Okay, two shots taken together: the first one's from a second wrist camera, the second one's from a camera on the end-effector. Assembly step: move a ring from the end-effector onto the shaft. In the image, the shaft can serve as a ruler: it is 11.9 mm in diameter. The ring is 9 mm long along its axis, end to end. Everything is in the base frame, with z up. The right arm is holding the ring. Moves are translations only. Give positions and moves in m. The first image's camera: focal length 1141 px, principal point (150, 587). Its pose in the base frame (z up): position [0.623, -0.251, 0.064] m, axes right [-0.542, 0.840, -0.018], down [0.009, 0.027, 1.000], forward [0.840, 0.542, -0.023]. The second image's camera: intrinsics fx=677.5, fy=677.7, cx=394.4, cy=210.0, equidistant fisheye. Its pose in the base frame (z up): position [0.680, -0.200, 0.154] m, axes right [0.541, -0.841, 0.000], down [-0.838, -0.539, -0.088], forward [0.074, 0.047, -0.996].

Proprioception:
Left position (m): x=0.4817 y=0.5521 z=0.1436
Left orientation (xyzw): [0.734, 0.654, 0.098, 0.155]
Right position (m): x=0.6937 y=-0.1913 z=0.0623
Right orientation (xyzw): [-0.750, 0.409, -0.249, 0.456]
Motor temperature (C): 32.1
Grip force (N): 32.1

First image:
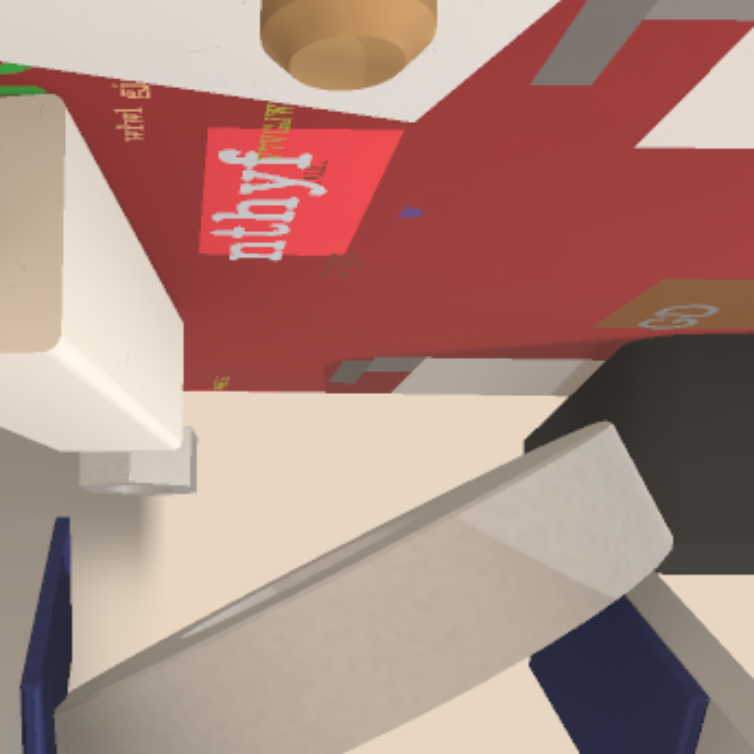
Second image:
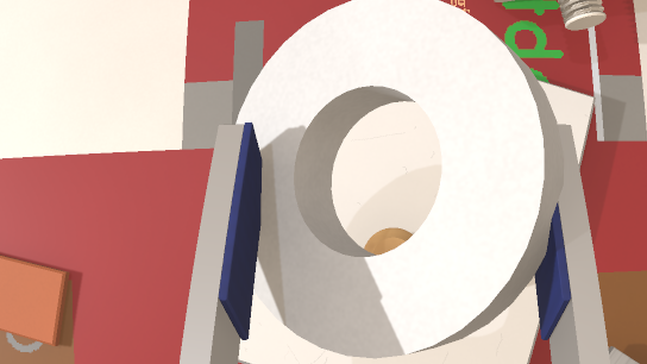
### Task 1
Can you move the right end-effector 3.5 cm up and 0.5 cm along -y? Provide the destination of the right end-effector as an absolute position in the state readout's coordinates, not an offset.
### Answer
x=0.6937 y=-0.1963 z=0.0973
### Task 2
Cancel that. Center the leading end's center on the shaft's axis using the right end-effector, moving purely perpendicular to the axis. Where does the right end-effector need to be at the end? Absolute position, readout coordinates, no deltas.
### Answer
x=0.6846 y=-0.1964 z=0.0623
